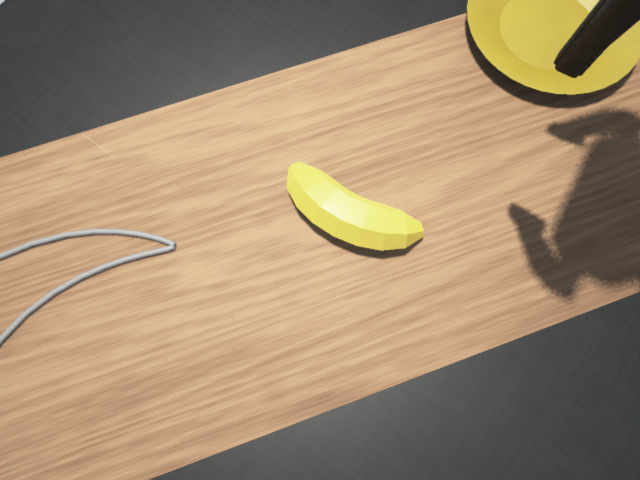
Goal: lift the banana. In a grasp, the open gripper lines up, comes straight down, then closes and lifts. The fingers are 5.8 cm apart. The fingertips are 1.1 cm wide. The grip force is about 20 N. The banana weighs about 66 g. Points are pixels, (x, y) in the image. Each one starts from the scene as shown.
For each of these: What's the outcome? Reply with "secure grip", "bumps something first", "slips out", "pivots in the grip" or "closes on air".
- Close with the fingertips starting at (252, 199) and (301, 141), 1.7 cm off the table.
closes on air
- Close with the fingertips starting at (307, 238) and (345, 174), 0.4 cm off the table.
secure grip
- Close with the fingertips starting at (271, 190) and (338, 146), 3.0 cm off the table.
closes on air
